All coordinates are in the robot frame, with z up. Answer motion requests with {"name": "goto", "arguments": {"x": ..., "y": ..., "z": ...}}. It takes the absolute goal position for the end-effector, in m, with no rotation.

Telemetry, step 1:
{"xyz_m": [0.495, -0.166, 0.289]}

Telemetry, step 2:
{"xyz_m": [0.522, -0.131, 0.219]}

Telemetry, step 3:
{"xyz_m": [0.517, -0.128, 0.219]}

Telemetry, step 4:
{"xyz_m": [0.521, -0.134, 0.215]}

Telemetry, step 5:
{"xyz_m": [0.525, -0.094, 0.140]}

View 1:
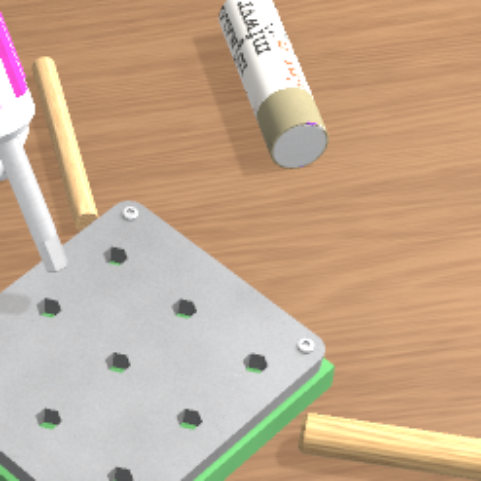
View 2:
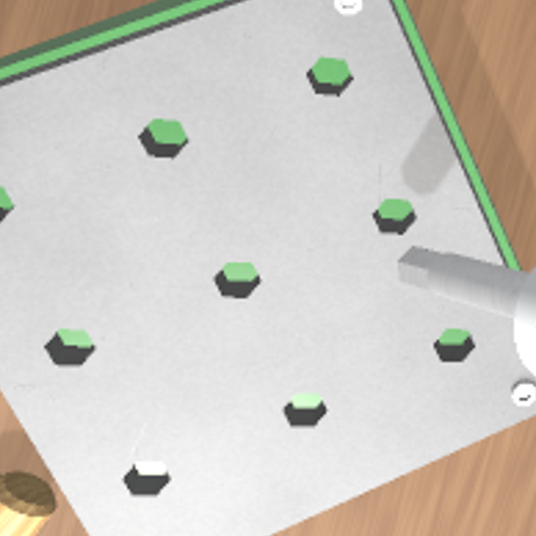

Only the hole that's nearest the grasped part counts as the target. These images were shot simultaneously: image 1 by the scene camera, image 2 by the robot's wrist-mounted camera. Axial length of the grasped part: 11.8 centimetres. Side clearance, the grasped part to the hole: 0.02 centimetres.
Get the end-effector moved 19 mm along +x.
{"name": "goto", "arguments": {"x": 0.544, "y": -0.094, "z": 0.140}}
